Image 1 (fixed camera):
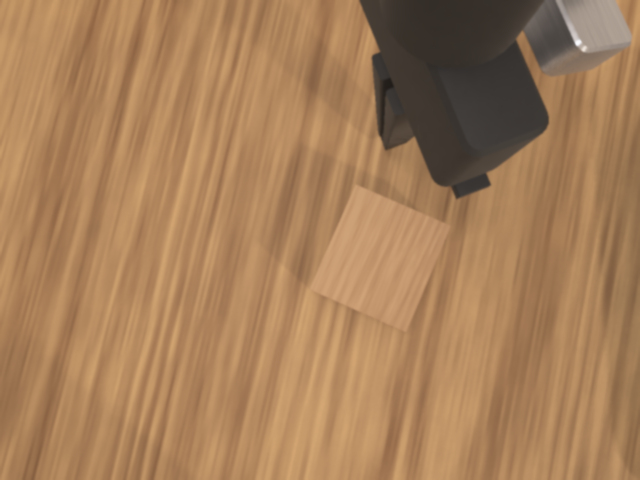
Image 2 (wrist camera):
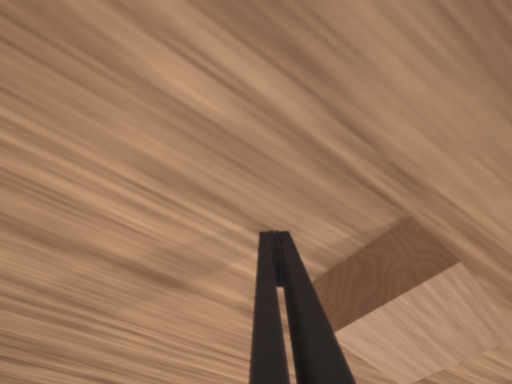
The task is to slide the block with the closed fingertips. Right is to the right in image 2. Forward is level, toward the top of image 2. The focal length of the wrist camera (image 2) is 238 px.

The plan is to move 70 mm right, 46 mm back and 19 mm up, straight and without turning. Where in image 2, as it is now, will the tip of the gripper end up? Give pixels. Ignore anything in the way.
(419, 340)

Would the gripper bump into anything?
Yes
